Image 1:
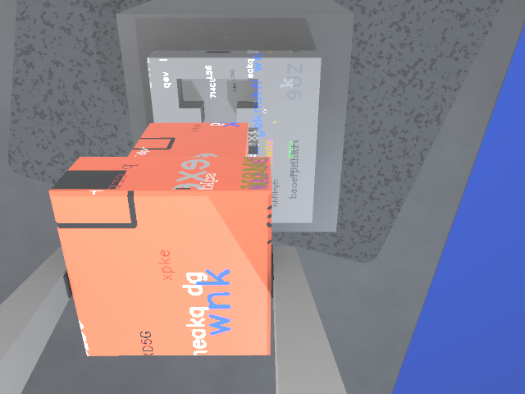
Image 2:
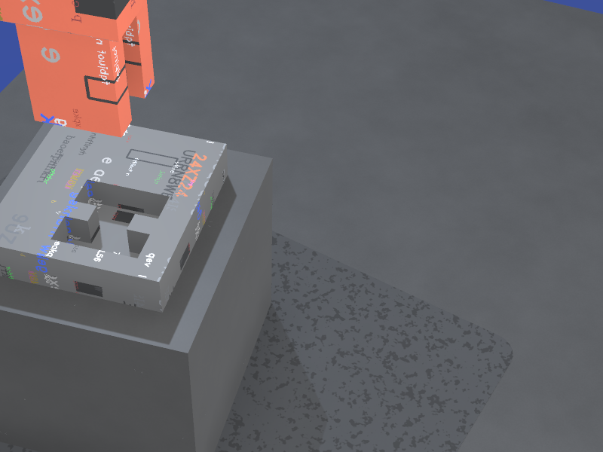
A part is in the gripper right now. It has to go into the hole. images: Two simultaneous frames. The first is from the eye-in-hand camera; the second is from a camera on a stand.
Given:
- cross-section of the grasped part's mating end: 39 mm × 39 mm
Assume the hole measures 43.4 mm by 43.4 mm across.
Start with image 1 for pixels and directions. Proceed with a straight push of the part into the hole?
Yes. It's lined up and straight, so push it straight in.
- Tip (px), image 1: x=201, y=167
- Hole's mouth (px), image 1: x=218, y=118
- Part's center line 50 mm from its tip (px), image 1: x=184, y=229
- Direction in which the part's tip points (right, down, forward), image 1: [0.00, -0.45, 0.89]
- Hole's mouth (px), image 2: x=111, y=217
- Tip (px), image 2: x=95, y=101
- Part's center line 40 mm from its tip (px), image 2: x=84, y=23
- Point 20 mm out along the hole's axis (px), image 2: x=107, y=187
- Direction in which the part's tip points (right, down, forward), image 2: [-0.02, 0.71, 0.71]
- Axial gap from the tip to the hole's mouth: 72.0 mm
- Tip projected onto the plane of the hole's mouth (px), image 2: x=112, y=219
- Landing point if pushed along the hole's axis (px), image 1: x=216, y=116
